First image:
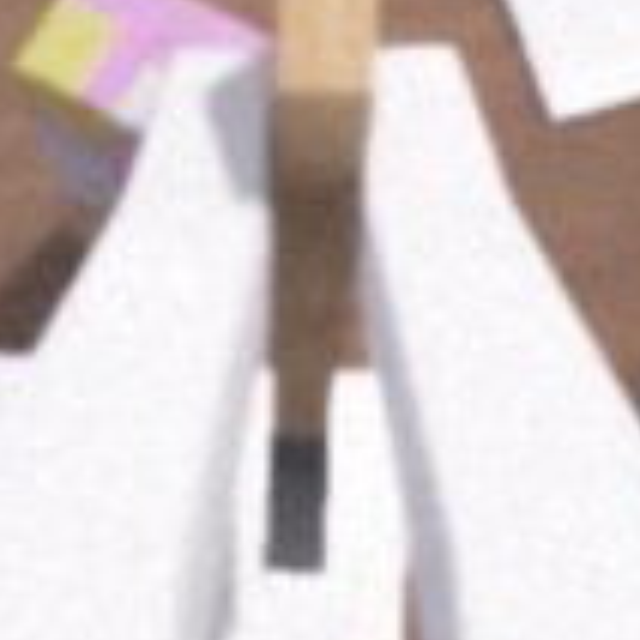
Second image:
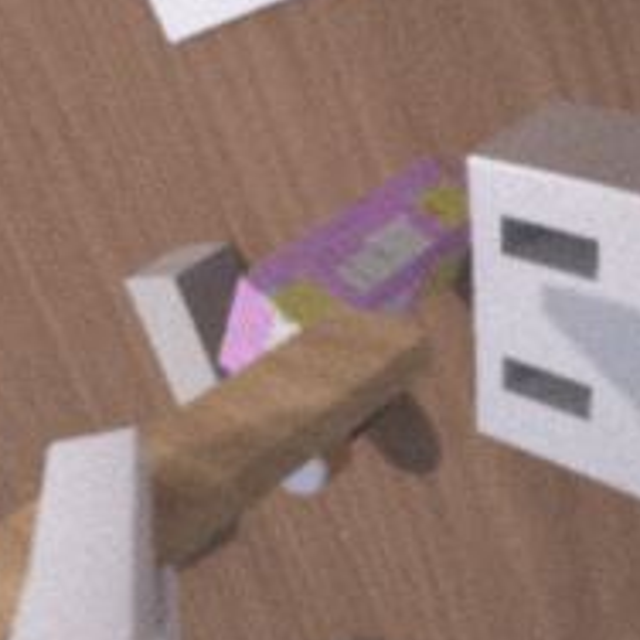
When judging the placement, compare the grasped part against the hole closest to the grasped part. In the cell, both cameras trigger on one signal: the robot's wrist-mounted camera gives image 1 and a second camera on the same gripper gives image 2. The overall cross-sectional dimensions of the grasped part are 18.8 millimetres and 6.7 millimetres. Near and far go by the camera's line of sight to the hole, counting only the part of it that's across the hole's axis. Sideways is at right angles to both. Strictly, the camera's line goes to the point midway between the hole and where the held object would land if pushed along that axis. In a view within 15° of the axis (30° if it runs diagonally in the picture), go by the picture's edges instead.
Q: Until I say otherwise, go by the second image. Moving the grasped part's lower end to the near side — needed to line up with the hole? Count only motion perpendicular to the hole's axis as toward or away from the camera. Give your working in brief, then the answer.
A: Leading end at [386, 334], hole at [548, 247]
Gap along the axis ≈ 39.5 mm
Pushed straight in, it lands at [508, 235]
Its miss has a component of 23.0 px to the far side
Scale that way ≈ 4.07 px/mm
Offset = 23.0 / 4.07 = 5.7 mm
=> Yes
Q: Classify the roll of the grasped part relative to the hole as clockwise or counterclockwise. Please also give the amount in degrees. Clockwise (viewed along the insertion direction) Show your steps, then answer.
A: Across its leading end, its midline runs from [384, 316] to [388, 351]
Matched to the hole, that would run from [385, 316] to [387, 351]
So it's rolled about 2° counterclockwise
=> Counterclockwise, 2°
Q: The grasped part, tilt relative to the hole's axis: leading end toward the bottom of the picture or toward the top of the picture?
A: Down
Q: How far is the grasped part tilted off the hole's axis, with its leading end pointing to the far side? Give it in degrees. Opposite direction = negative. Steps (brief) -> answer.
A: Leading end at [386, 334]
50 mm back along its center line: [154, 496]
If it were straight, that would be at [164, 508]
The difference has a component of 0.2 px to the far side
At about 3.05 px/mm, that's 0.2 / 3.05 = 0.1 mm
Its back end leans asin(0.1 / 50) = 0° that way
=> 0
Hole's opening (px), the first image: [297, 497]
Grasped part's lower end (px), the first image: [299, 352]
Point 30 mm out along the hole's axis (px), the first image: [294, 446]
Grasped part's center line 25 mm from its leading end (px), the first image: [305, 275]
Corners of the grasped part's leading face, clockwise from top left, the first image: [269, 272], [329, 273], [329, 434], [268, 434]
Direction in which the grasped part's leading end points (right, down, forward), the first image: [-0.01, 0.47, 0.88]
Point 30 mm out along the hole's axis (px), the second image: [462, 322]
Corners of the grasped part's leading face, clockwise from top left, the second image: [340, 302], [431, 331], [433, 367], [345, 337]
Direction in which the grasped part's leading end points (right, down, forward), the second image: [0.76, -0.48, 0.44]
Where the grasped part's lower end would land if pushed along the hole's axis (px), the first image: [302, 433]
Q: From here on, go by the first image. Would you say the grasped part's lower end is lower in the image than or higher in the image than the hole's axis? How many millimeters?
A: Higher, 8.5 mm
